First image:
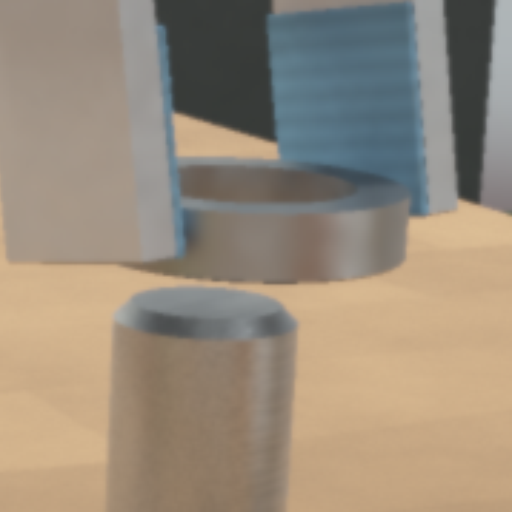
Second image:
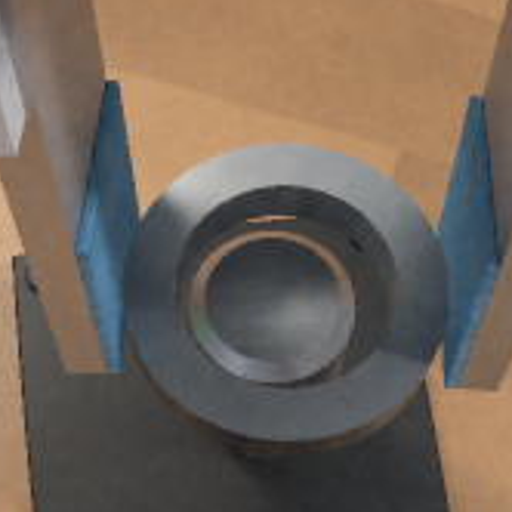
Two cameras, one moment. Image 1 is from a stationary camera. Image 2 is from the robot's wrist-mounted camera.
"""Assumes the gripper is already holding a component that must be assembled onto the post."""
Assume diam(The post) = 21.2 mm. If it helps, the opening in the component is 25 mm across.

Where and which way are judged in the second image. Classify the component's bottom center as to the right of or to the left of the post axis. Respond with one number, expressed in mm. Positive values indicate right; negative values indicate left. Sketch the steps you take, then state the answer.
Bottom at (284, 308), post at (272, 298)
Gap along the axis ≈ 6.6 mm
Pushed straight on, it lands at (282, 328)
Its miss has a component of 11.9 px right
Scale that way ≈ 8.02 px/mm
Offset = 11.9 / 8.02 = 1.5 mm
Answer: 1.5
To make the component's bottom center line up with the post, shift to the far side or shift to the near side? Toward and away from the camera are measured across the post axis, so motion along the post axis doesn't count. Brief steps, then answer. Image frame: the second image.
The second image: bottom at (284, 308), post at (272, 298)
The first image: bottom at (242, 250), post at (206, 302)
Let g be the gap along the axis, d the offset away from the second image's camera, and s the offset to the right in the second image
s ≈ 1.5 mm
In the second image it looks -1.1 mm out along the axis: 0.39 g + 0.92 d - 0.01 s = -1.1
In the first image it looks 6.0 mm out along the axis: 0.98 g + 0.16 d + 0.14 s = 6.0
Solving: g = 6.6 mm, d = -4.0 mm
Answer: Far side
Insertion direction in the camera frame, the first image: [-0.04, 0.96, 0.28]
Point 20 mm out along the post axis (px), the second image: (278, 226)
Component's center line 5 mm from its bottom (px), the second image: (286, 291)
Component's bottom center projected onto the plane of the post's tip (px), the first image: (239, 307)
